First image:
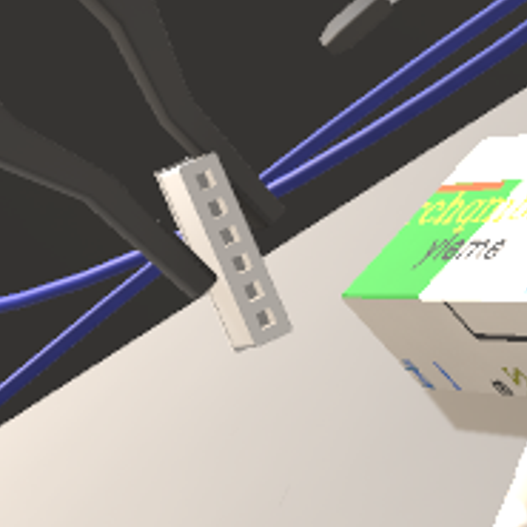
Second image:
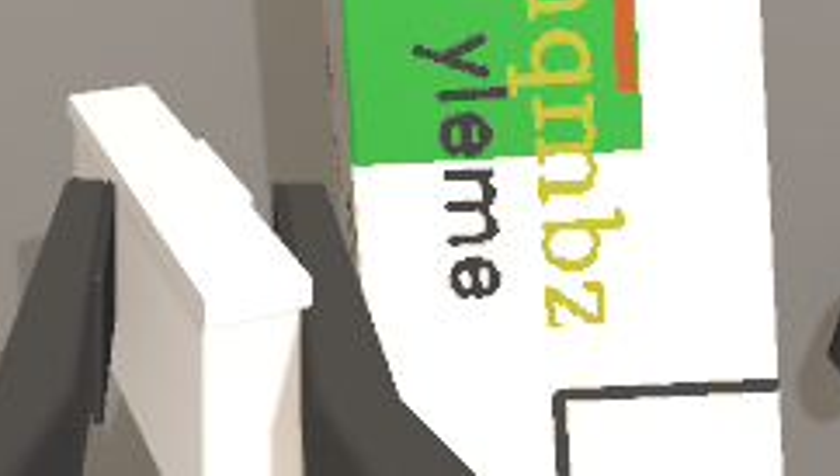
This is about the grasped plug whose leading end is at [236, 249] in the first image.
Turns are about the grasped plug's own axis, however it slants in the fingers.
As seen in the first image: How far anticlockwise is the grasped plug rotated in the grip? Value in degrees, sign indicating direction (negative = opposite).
-21
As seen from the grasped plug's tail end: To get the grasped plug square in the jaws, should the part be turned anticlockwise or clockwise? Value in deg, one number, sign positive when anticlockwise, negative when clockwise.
-21
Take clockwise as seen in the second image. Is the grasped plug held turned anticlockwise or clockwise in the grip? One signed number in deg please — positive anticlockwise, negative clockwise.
21
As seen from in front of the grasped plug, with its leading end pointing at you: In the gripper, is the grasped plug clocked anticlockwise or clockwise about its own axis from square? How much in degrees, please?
clockwise, 21°
